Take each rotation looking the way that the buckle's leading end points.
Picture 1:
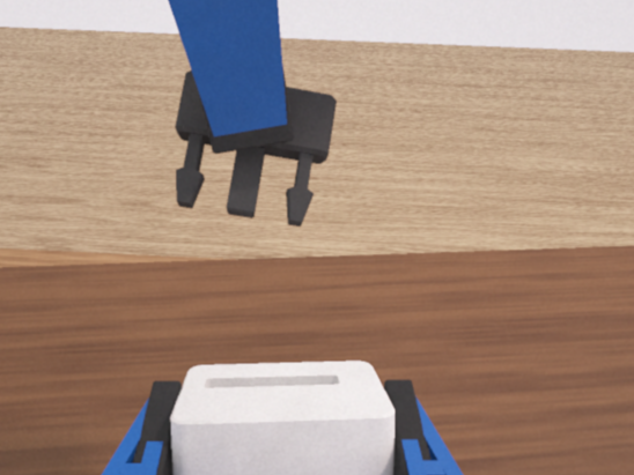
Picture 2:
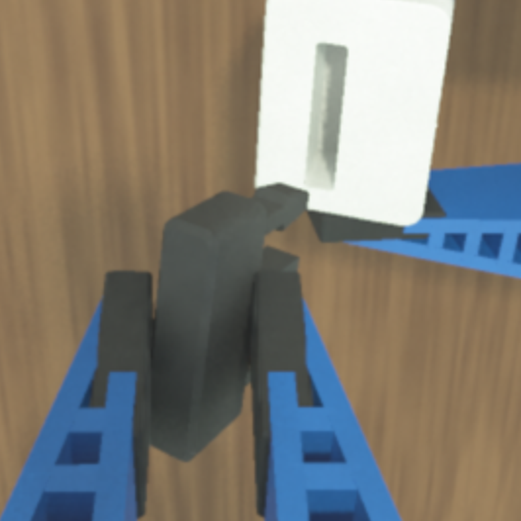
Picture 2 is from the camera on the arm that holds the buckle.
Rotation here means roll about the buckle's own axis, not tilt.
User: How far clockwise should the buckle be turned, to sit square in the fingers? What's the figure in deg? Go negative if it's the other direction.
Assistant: -7
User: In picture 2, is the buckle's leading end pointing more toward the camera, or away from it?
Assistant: Away
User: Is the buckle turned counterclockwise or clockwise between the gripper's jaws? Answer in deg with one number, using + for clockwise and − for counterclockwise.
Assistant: 7
